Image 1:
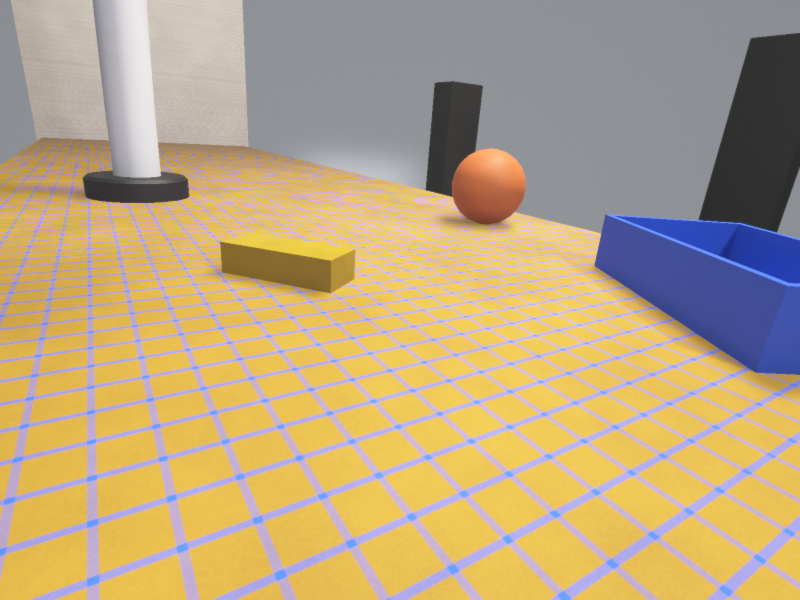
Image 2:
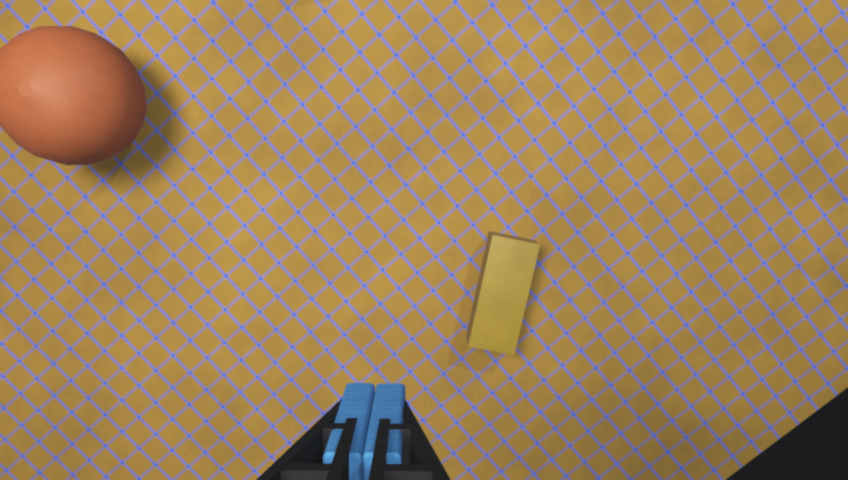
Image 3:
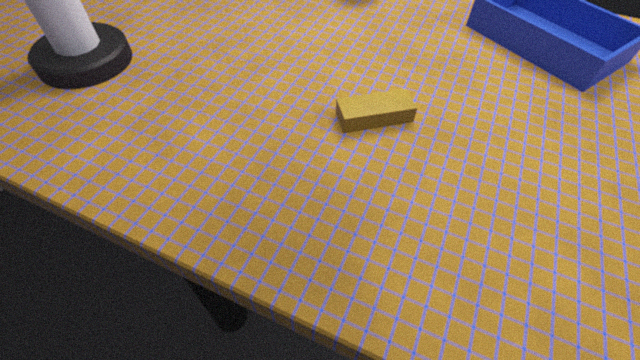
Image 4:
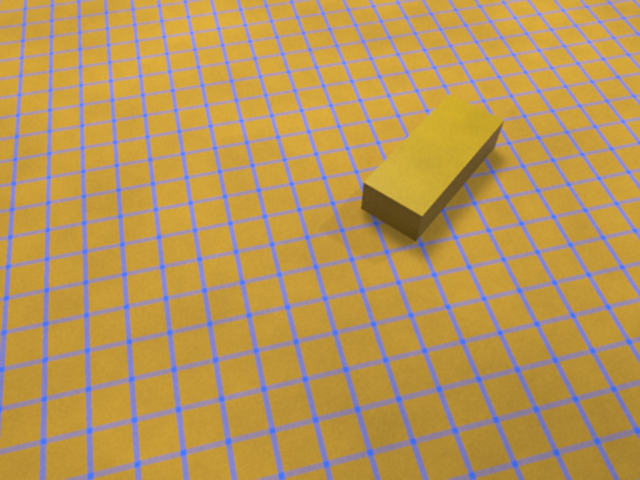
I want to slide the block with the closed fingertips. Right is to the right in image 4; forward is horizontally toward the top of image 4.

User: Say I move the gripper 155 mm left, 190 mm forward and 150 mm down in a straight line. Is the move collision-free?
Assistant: Yes.
